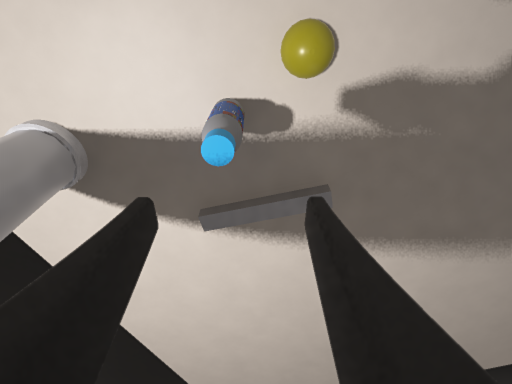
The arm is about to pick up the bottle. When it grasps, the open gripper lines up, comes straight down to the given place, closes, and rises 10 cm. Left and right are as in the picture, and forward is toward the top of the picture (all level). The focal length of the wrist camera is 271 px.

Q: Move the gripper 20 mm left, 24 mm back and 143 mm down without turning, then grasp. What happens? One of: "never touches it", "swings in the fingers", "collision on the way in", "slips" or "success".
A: success
